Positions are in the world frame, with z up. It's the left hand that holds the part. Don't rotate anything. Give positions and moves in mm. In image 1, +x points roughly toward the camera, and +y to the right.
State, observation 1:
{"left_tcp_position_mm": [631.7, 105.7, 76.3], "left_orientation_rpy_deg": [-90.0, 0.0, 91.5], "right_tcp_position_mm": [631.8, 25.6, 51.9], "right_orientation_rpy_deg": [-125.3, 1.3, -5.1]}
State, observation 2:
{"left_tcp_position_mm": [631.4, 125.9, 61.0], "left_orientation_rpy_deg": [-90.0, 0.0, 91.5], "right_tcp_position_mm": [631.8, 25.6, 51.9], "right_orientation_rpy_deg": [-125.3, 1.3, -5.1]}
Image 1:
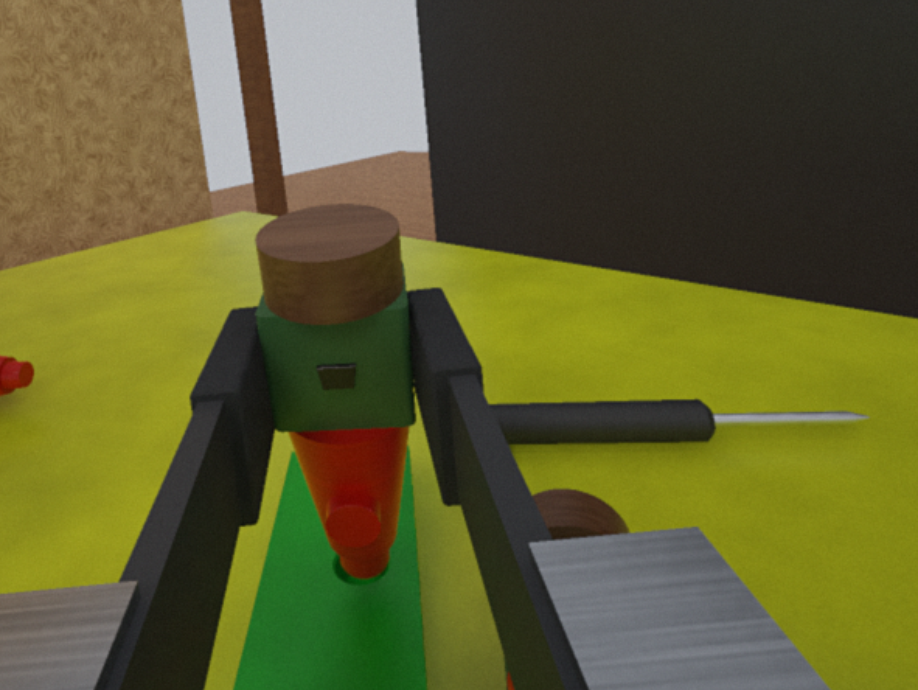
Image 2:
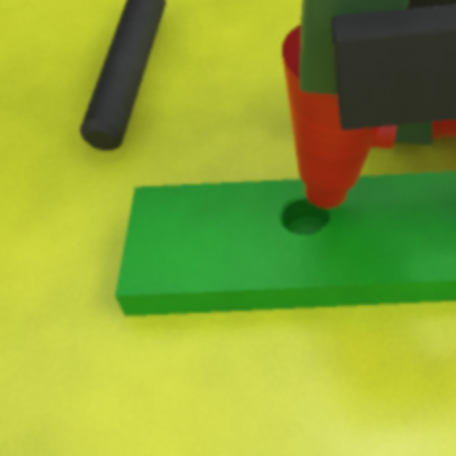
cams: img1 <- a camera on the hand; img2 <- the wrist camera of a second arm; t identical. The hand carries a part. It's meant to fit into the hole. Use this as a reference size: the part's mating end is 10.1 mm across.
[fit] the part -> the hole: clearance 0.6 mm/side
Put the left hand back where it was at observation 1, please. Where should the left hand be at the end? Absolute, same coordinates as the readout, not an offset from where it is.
[631.7, 105.7, 76.3]
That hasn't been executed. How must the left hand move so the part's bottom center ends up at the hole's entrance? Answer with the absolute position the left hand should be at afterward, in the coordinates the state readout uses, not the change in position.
[626.0, 124.7, 55.3]
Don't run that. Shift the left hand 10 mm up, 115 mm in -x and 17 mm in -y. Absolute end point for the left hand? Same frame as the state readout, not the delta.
[516.4, 108.9, 71.0]
